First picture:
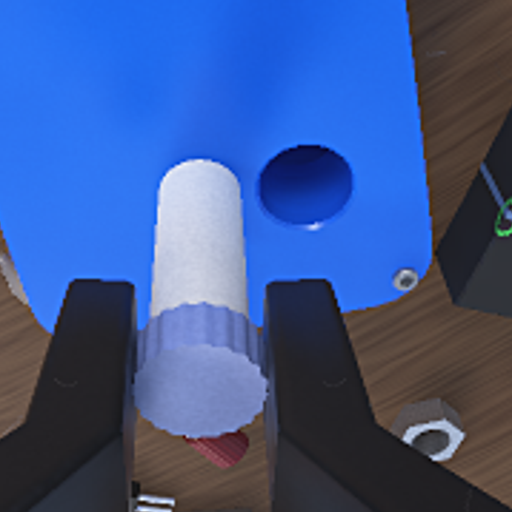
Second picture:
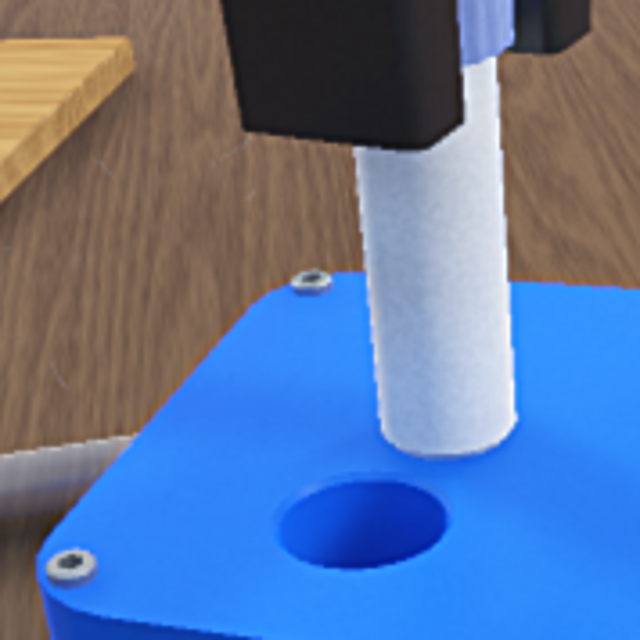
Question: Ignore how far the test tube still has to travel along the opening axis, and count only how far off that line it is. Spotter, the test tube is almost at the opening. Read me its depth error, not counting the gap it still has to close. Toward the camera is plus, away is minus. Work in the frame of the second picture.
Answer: -15.4 mm
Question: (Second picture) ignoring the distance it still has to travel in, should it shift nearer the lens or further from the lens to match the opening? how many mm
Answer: nearer the lens, 15.4 mm
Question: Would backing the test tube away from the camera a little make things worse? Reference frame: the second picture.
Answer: Yes
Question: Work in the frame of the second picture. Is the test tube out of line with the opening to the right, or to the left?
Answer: right
